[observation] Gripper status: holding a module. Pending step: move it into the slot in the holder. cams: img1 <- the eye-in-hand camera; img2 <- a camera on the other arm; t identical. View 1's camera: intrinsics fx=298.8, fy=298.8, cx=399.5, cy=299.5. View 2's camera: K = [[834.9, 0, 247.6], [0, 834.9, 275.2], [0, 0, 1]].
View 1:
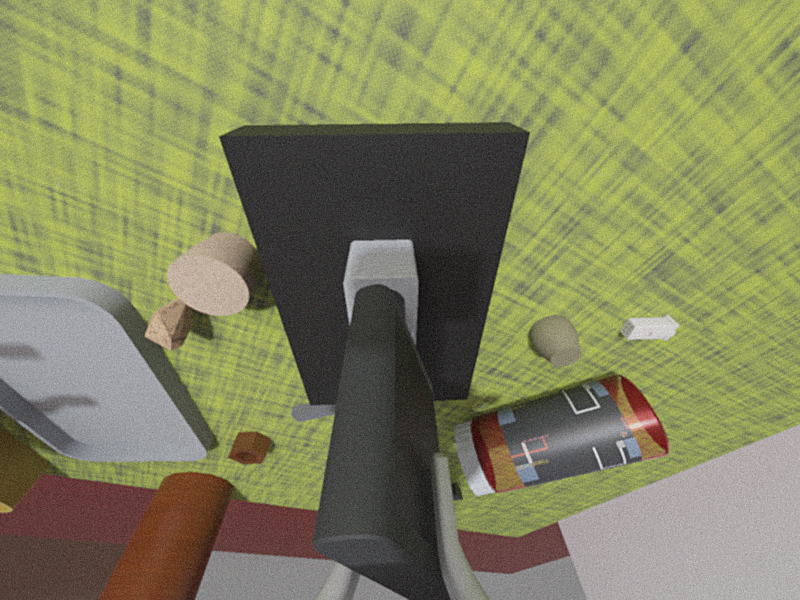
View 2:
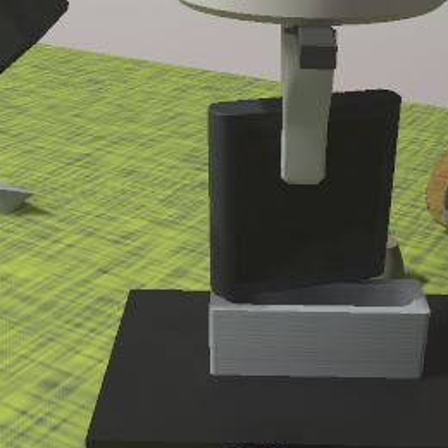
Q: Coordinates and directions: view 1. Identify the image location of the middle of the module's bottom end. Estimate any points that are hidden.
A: (398, 349)

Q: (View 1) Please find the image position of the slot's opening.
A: (385, 355)

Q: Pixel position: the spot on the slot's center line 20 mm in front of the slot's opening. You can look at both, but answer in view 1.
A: (384, 401)

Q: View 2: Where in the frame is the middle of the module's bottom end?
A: (298, 279)

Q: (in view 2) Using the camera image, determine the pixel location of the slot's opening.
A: (317, 294)

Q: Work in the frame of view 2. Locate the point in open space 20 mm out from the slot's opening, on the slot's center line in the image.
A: (320, 240)

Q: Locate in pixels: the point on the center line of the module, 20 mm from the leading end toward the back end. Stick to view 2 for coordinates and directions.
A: (301, 226)

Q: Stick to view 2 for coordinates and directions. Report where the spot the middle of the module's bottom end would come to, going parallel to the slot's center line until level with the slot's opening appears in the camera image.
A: (298, 286)

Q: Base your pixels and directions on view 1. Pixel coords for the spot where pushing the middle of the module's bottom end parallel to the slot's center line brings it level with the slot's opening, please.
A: (398, 343)

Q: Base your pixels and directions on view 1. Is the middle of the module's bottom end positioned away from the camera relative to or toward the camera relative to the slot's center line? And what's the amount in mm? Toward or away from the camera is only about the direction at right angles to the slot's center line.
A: Toward, 6.3 mm

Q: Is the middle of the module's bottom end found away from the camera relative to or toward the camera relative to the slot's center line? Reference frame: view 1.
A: Toward

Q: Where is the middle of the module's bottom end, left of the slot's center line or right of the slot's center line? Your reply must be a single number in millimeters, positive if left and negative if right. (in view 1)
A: -5.3

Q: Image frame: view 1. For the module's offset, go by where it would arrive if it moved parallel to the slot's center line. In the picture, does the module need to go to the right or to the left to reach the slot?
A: It needs to go to the left.

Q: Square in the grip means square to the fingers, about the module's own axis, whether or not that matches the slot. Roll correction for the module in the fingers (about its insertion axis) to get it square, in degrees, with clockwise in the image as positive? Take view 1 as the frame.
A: 17°

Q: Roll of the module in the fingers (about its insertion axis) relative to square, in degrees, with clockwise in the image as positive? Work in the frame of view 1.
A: -17°

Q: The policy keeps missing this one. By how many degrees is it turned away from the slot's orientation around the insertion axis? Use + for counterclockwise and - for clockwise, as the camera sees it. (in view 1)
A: 17°

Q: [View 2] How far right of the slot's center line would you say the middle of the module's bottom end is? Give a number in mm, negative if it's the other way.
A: -6.6

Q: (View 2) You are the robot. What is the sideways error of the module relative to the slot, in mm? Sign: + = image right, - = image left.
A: -6.6 mm
